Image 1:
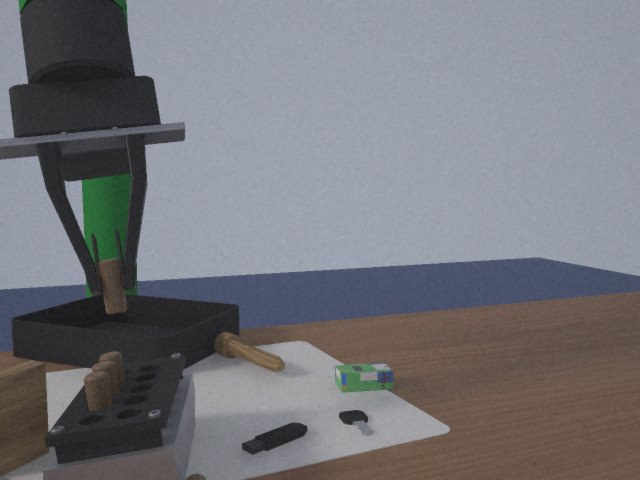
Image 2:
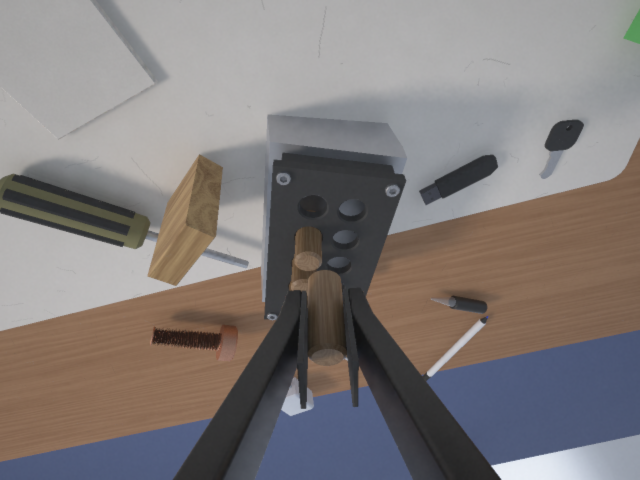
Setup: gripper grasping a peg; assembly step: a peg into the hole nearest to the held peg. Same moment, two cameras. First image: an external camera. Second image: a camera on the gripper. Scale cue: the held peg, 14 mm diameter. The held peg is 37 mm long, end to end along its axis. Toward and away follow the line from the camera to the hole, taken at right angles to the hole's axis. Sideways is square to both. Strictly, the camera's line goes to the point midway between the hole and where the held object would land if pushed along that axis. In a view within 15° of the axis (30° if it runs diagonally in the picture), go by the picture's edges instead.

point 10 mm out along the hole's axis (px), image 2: (313, 220)
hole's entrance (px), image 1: (121, 372)
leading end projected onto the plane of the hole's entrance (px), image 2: (322, 215)

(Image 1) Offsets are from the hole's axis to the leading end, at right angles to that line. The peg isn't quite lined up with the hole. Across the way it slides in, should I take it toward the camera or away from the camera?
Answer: away
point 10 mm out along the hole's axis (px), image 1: (118, 358)
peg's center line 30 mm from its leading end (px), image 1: (110, 269)
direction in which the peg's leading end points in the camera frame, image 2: [-0.02, -0.66, 0.75]
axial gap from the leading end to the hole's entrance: 43.7 mm
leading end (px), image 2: (324, 279)
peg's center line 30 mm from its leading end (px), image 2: (326, 341)
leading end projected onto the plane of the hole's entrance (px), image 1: (127, 373)
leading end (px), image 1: (117, 312)
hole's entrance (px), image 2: (313, 207)

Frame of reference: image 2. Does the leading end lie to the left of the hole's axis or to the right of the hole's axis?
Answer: right

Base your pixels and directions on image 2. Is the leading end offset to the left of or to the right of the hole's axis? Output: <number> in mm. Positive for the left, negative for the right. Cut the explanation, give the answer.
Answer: -4.7

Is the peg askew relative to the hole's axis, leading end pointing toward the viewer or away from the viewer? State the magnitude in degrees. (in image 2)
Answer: 0°
